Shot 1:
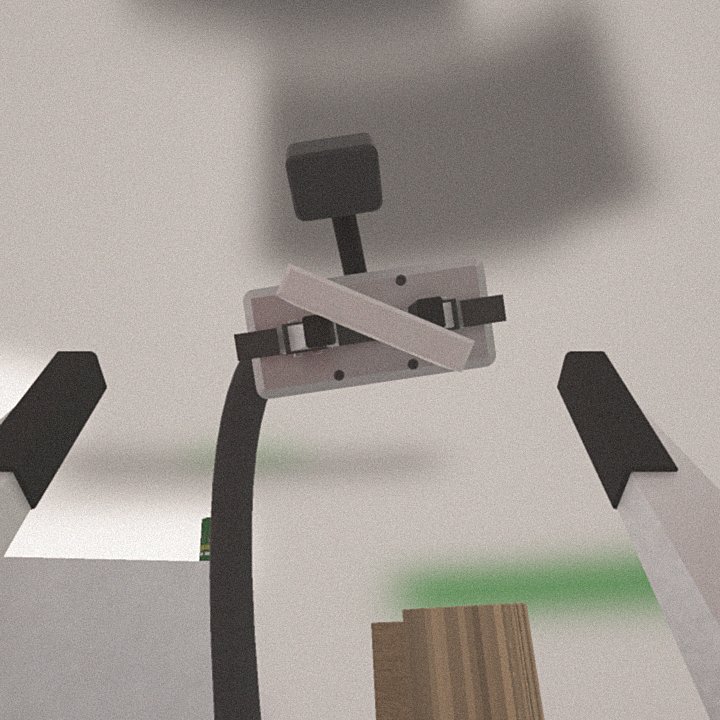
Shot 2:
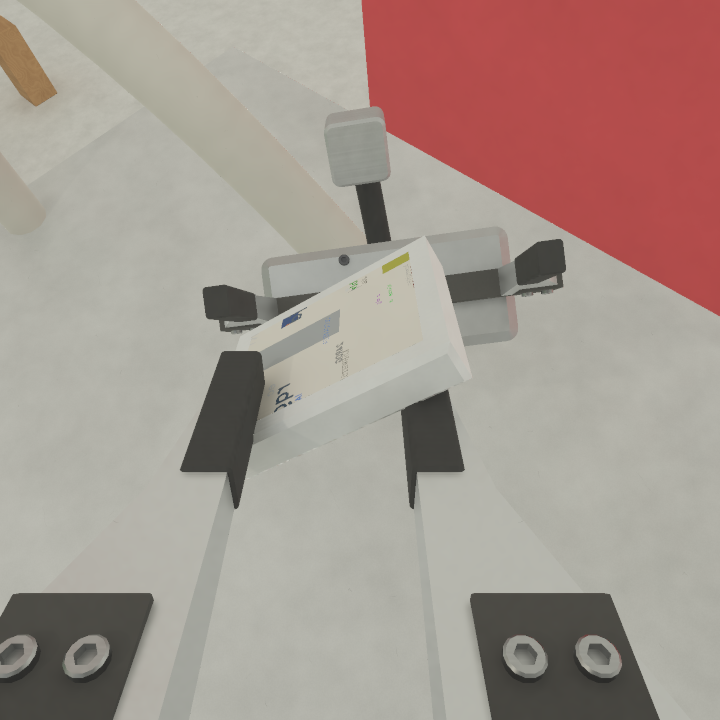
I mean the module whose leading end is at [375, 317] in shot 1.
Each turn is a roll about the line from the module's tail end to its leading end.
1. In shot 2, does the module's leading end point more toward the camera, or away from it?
away

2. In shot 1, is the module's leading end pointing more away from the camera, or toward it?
toward

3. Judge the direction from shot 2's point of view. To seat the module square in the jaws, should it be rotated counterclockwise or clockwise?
clockwise
